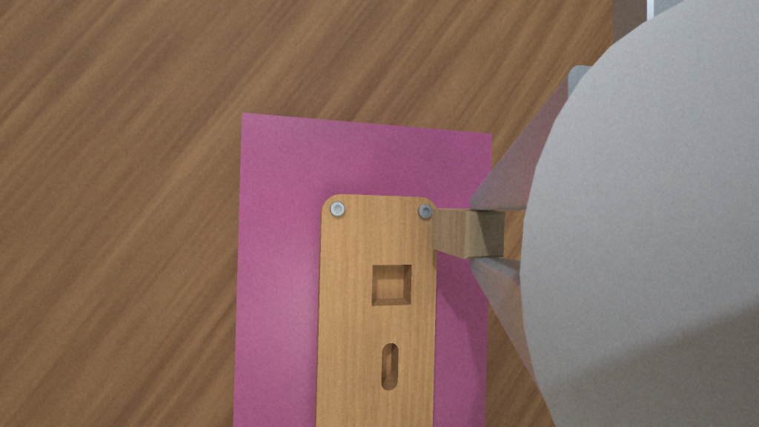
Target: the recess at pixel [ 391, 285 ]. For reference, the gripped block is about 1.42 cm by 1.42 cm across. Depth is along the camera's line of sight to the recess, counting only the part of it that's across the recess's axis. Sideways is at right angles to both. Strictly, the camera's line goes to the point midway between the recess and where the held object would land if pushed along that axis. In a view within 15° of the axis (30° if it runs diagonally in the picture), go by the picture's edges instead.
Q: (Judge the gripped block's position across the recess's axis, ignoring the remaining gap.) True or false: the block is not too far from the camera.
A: False

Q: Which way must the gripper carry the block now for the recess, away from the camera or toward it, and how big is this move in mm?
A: Toward the camera, 9.0 mm.

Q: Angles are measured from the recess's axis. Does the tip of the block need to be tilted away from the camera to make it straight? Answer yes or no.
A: yes

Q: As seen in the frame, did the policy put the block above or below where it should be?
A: Above
